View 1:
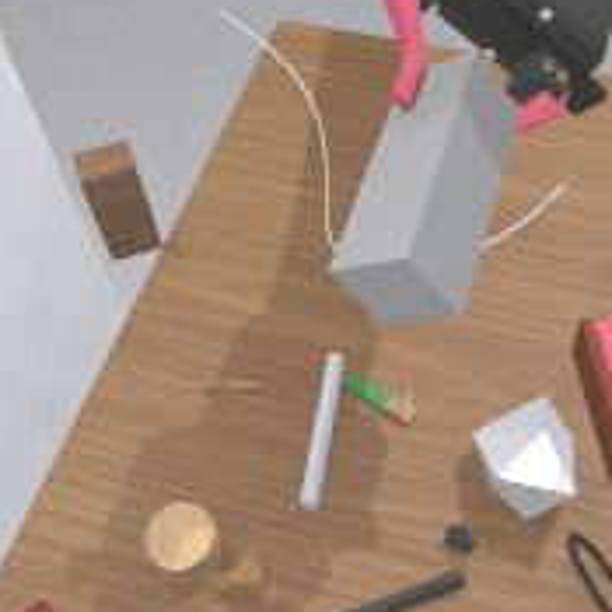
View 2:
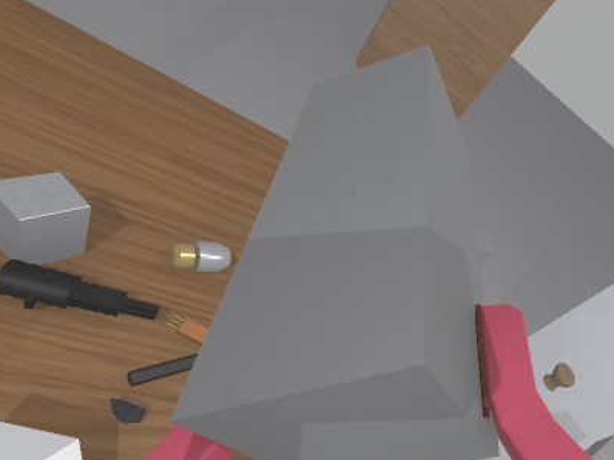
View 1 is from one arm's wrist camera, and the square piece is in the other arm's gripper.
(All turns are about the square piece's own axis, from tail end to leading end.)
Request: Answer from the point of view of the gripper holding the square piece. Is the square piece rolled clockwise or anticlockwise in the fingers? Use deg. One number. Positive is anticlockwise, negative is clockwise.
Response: 17

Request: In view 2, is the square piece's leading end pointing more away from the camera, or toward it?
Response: away
